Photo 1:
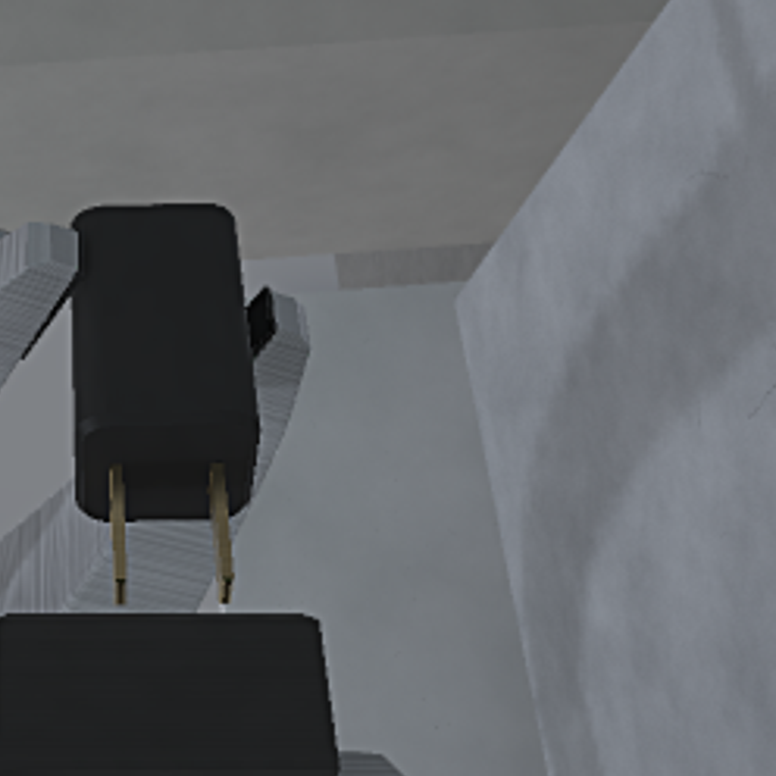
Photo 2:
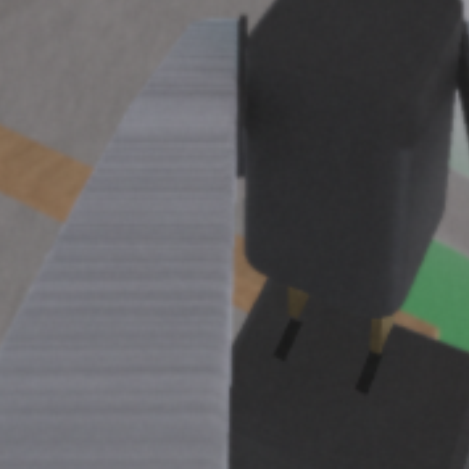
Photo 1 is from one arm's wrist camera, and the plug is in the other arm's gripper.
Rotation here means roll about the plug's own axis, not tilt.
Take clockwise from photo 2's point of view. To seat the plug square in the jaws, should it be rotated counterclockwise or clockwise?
counterclockwise
